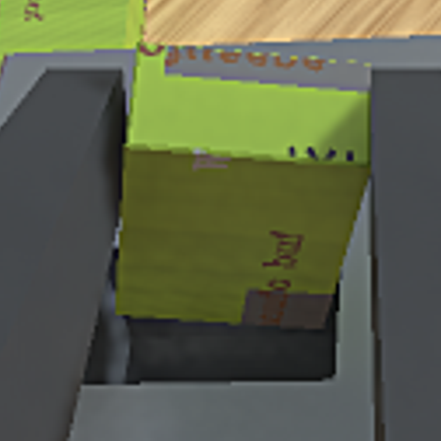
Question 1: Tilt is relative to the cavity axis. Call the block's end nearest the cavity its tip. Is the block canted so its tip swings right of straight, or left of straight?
Left
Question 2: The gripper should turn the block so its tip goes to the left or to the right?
So the tip goes to the right.
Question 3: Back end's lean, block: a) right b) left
a
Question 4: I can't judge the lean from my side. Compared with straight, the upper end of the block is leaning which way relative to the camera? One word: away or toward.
toward
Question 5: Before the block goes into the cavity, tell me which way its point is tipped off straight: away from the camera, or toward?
Away
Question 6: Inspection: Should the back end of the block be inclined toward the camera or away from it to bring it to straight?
The back end should be inclined 11° away from the camera.
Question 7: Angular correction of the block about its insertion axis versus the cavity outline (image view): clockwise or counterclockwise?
clockwise
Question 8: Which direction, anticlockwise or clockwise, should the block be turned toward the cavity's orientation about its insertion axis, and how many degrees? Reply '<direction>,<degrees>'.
clockwise,3
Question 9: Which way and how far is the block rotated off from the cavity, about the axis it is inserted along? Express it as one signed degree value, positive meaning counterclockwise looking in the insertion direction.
+3°
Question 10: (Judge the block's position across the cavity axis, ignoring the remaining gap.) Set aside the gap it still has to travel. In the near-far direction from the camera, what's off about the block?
It's too far from the camera.
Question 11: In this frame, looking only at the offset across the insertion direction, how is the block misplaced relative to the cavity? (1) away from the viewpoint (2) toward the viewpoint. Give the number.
1
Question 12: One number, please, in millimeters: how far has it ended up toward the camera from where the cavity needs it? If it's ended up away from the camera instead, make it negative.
-1.6 mm
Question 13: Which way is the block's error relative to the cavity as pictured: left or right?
Right
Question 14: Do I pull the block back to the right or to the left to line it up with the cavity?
left
